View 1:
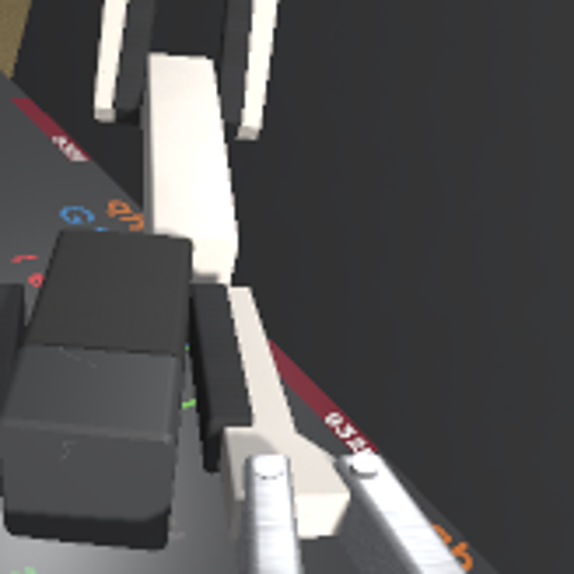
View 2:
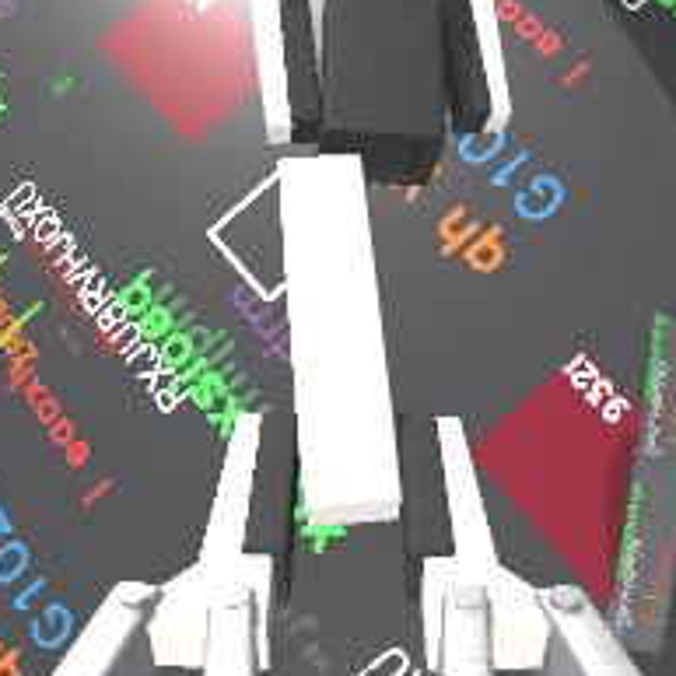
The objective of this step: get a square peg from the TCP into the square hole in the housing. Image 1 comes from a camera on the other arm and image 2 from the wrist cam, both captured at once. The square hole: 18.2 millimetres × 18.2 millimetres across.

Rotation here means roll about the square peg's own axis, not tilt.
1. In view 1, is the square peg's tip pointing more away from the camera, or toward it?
Toward

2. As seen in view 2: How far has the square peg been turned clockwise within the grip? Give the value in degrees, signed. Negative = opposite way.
-1
